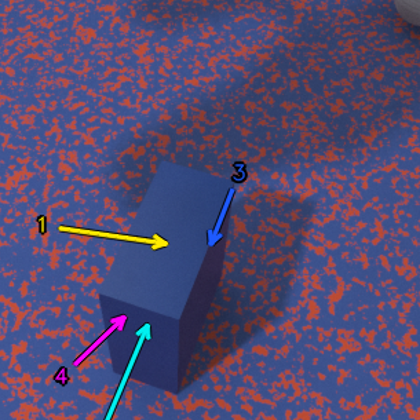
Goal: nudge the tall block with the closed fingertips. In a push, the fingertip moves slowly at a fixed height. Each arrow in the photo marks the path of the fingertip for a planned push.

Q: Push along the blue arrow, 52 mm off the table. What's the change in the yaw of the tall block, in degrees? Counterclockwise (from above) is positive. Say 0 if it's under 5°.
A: -15
